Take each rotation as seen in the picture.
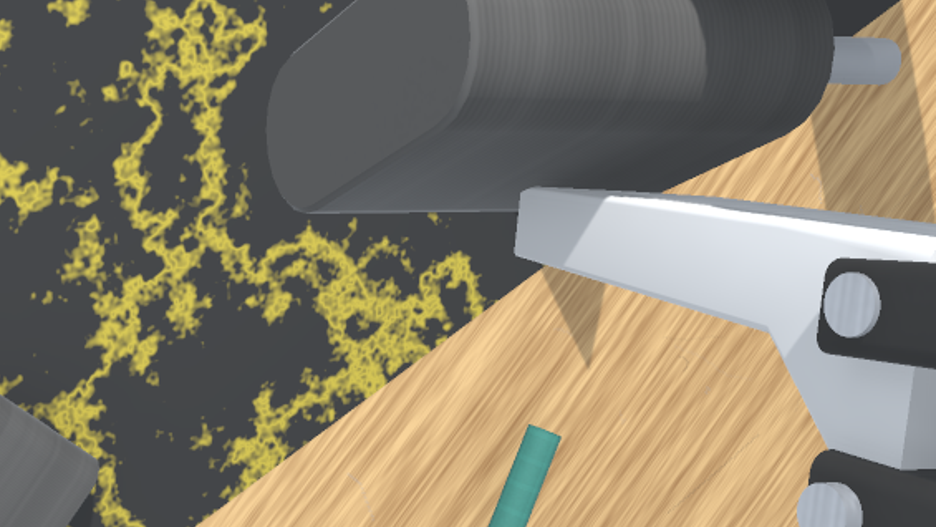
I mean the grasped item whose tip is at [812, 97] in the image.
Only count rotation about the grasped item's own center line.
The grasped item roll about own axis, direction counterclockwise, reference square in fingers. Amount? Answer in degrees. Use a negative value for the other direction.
22
